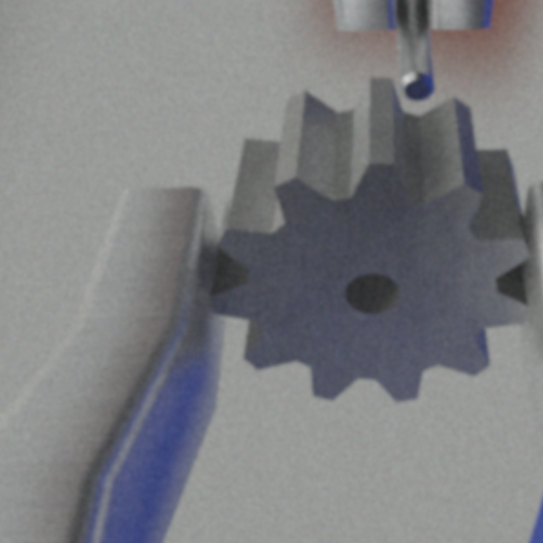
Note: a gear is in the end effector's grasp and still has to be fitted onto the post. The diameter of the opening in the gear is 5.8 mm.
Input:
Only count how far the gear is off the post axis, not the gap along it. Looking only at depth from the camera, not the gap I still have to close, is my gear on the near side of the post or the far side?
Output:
It's on the near side.
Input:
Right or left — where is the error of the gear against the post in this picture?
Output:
Left
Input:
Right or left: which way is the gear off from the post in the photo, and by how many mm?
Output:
Left, 6.2 mm
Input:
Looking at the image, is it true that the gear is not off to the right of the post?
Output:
Yes
